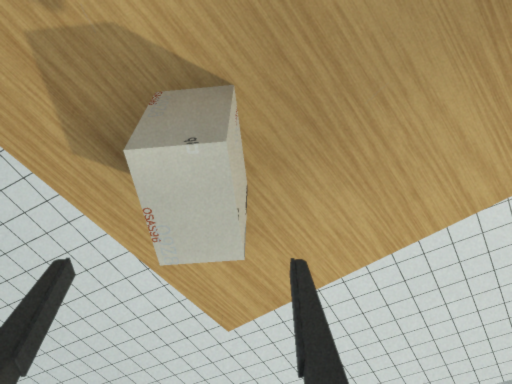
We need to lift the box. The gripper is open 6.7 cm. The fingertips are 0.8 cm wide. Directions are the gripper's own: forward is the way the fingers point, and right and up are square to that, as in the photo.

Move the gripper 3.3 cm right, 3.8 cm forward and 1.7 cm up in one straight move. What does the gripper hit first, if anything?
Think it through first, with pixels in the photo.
Path of the gripper's tip: [181, 266] to [283, 158]
Height above the table: 11.0 cm to 7.2 cm
Nothing is in the way.
Answer: Nothing
